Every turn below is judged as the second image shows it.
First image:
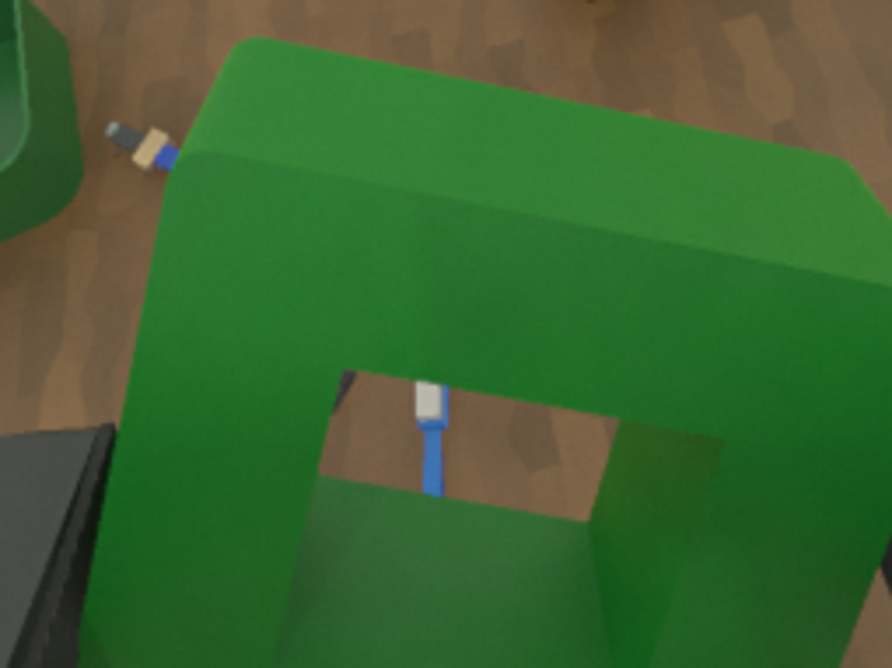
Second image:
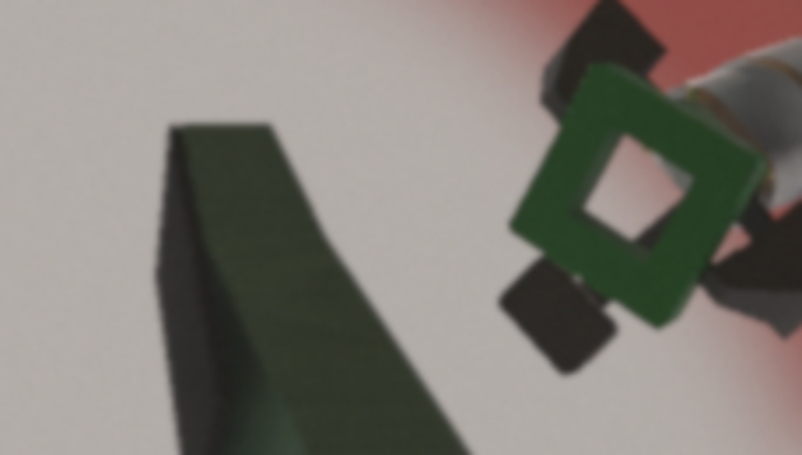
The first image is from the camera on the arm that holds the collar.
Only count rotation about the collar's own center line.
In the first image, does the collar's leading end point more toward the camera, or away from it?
Away
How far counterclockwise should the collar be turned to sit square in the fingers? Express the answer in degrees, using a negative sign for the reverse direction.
-16
